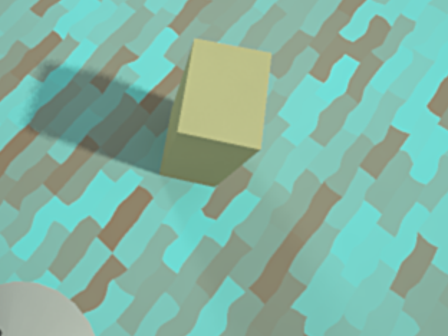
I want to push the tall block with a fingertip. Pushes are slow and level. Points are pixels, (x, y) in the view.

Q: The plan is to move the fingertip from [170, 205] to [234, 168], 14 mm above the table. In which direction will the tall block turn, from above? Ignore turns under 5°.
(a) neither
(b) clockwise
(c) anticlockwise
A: c
